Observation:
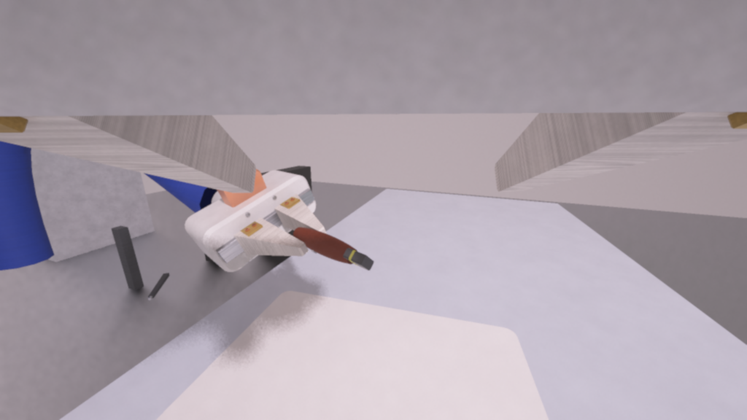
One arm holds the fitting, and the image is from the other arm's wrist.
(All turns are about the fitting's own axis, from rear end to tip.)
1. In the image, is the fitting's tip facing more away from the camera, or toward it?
Toward
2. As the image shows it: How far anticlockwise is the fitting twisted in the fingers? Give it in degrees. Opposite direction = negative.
24
